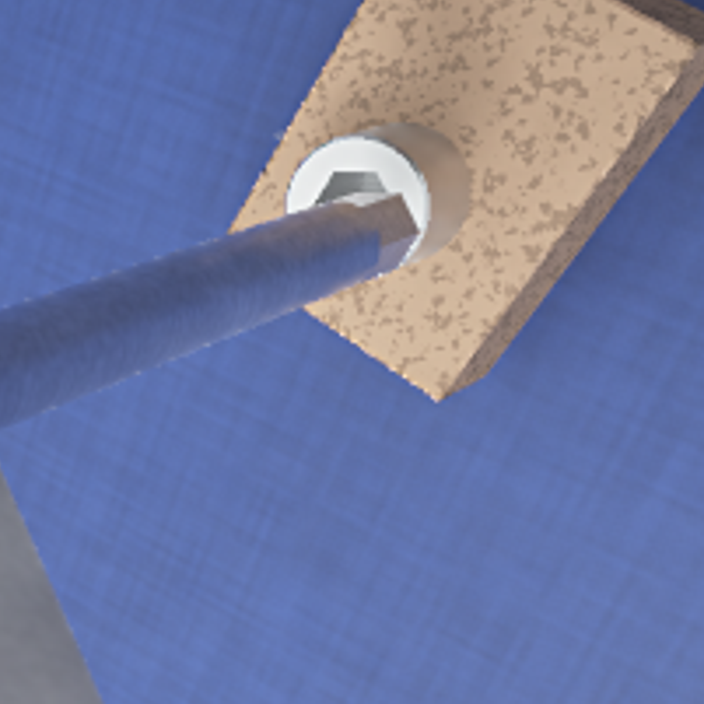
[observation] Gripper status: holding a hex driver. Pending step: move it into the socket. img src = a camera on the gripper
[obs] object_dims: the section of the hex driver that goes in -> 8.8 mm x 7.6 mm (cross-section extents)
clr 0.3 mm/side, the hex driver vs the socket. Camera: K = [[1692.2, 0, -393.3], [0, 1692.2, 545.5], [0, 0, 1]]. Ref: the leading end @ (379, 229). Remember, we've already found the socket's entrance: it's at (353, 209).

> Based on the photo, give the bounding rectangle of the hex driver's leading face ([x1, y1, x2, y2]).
[344, 196, 415, 262]

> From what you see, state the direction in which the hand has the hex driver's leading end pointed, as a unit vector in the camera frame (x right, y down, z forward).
[0.72, -0.28, 0.63]

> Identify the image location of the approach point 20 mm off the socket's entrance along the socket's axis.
(266, 239)

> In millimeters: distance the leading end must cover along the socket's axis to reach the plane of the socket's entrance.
12.1 mm

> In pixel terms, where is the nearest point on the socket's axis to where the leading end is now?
(301, 227)

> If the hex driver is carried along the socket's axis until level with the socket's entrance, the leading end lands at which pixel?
(429, 210)

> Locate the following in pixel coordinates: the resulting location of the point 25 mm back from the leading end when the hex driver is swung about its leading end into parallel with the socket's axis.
(261, 273)

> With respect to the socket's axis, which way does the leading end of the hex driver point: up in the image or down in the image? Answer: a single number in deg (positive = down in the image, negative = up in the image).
0.1

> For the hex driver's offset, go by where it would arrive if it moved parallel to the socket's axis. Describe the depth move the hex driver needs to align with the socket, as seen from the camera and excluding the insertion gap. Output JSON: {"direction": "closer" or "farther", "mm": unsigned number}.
{"direction": "farther", "mm": 7.6}

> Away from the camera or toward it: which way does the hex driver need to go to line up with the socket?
away
